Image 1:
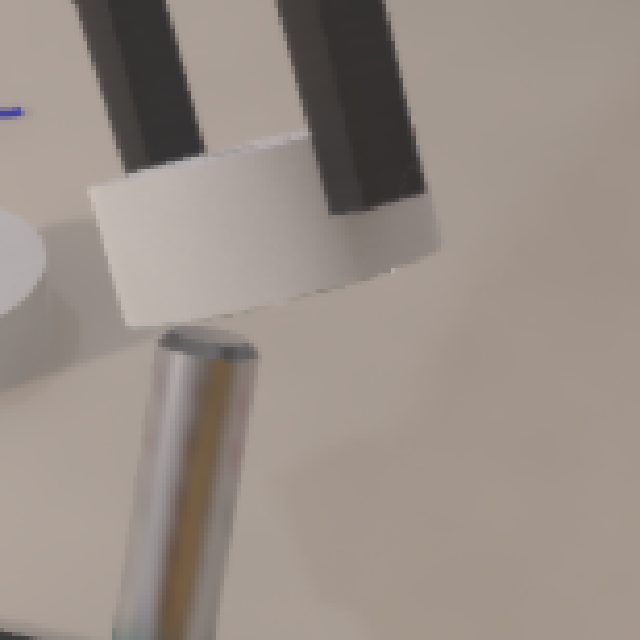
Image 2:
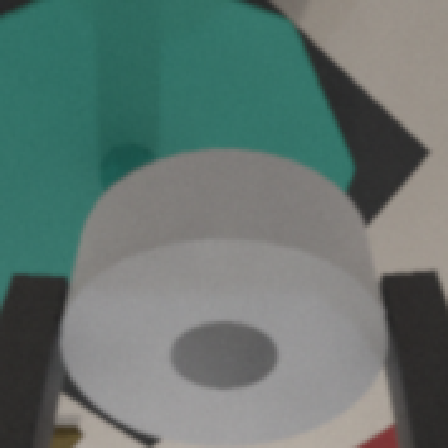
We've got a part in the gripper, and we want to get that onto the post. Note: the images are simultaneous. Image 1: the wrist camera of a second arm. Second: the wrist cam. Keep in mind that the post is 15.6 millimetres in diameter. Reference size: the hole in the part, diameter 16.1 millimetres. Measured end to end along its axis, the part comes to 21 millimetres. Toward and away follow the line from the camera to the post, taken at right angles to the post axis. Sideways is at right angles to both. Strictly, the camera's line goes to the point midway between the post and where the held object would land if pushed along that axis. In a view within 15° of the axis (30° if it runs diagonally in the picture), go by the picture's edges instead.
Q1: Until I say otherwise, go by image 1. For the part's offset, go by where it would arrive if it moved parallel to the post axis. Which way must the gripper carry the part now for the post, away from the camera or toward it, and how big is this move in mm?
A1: Away from the camera, 1 mm.

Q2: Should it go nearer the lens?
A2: No

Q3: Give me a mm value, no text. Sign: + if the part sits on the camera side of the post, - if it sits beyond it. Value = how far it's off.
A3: 1

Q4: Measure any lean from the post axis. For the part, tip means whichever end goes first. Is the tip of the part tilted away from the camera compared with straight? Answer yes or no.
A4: no

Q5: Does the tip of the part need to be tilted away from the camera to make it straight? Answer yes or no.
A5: yes

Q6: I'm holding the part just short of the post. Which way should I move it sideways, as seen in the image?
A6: Left.

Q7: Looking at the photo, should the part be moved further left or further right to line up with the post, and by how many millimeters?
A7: Further left, 10 mm

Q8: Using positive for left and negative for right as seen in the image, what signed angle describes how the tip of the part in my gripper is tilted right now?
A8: -23.2°
